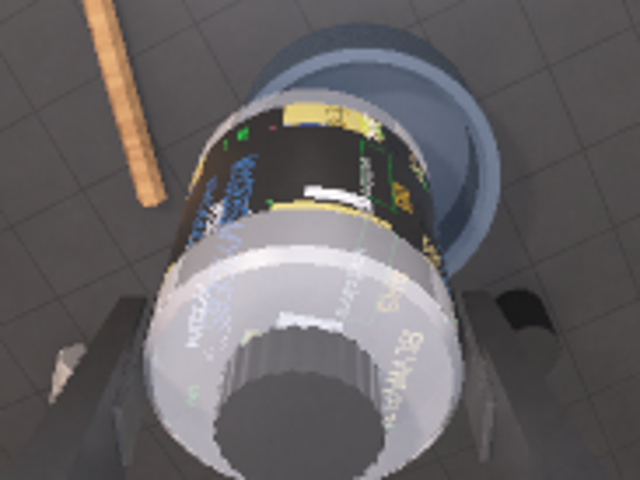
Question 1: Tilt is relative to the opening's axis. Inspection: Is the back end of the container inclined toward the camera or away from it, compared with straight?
The back end is inclined 7° away from the camera.
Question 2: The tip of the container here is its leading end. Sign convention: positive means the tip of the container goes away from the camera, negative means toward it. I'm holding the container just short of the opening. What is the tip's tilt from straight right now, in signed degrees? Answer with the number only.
-7
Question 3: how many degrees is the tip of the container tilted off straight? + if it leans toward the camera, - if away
+7°
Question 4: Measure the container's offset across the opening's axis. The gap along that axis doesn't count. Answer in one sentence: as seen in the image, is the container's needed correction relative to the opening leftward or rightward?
Its needed correction is rightward.
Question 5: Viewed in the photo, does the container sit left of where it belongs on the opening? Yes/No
Yes
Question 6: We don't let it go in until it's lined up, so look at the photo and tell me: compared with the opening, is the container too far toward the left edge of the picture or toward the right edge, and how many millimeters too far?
Toward the left edge, 13 mm
